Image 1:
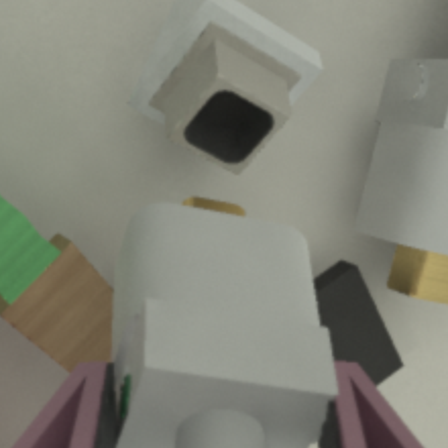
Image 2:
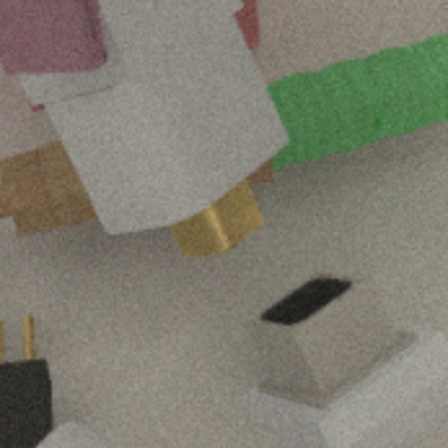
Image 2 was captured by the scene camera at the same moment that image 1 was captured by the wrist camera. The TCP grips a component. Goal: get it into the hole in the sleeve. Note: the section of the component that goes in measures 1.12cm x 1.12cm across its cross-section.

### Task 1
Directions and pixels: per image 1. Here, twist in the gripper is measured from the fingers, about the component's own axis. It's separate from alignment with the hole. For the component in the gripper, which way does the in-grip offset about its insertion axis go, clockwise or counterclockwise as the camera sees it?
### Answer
clockwise
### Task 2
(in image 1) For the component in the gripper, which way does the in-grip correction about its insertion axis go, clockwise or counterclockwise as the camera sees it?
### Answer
counterclockwise
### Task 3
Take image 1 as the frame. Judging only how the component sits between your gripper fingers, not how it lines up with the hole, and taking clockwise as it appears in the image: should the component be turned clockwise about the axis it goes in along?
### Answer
No
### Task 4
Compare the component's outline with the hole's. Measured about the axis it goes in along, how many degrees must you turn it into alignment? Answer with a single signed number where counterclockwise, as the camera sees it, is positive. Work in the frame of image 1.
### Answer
-19 degrees
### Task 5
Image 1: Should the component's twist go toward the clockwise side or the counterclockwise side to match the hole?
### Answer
clockwise
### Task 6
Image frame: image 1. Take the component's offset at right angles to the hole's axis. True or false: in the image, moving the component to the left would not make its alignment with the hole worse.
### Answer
False
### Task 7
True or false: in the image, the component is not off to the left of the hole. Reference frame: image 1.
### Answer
False
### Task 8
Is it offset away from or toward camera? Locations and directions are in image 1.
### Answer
Away
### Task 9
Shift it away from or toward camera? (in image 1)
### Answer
Toward
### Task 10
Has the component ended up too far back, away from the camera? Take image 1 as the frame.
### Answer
Yes
